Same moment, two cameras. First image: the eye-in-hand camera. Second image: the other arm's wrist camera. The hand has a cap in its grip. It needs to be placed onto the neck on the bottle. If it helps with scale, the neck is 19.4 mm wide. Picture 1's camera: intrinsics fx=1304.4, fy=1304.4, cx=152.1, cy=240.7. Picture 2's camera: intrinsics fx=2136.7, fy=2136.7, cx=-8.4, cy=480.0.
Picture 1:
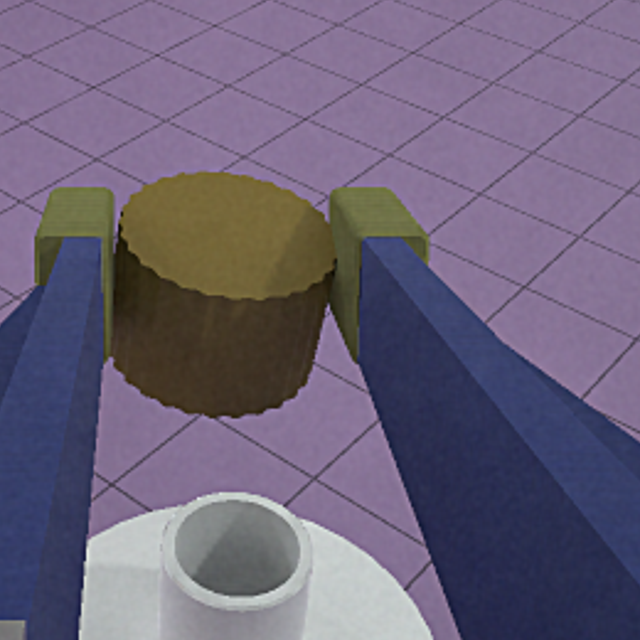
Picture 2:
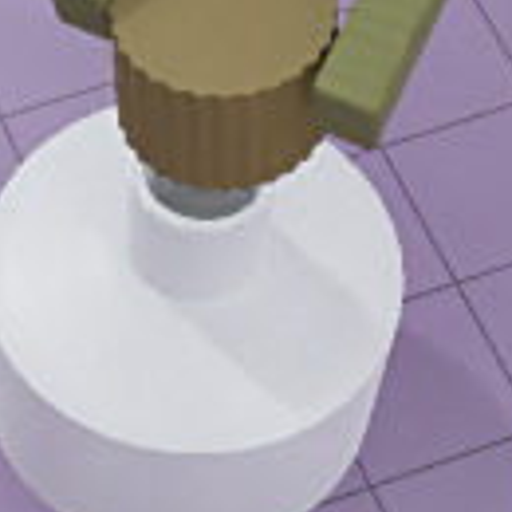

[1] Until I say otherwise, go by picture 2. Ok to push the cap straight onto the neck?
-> No. Swing the cap's top 5 degrees right, pivoting on its bottom. Move the cap 1 mm left and 9 mm to the far side. Then slide it straight on.
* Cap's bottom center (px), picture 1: (209, 346)
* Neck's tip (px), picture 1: (237, 546)
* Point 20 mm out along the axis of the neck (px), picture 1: (246, 431)
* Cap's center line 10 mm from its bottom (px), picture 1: (220, 280)
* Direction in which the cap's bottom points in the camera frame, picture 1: [-0.11, 0.81, 0.57]
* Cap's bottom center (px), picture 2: (224, 105)
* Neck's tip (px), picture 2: (203, 169)
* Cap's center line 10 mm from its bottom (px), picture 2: (224, 49)
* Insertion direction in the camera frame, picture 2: [0.01, 0.45, 0.89]
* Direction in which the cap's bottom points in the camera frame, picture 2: [0.10, 0.48, 0.87]
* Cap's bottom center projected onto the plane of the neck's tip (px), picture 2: (207, 229)
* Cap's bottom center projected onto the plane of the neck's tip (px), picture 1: (200, 497)
